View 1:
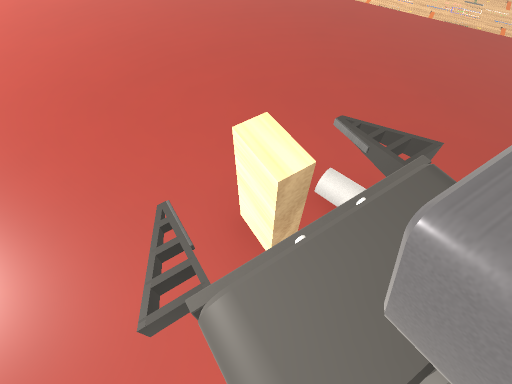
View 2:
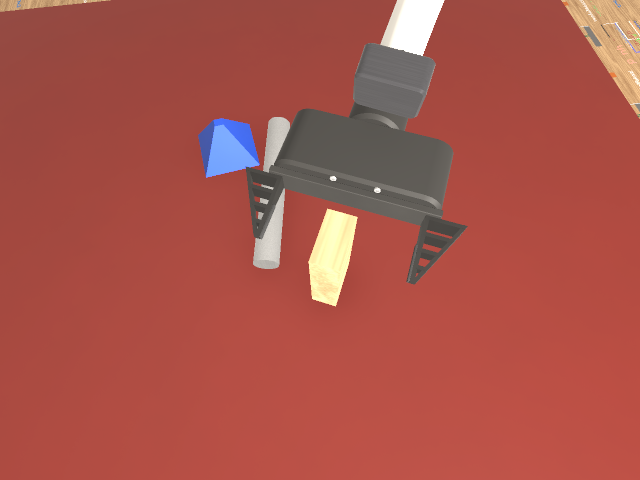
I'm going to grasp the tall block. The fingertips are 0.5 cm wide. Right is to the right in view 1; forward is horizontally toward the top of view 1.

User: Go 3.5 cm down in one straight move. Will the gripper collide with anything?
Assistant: No
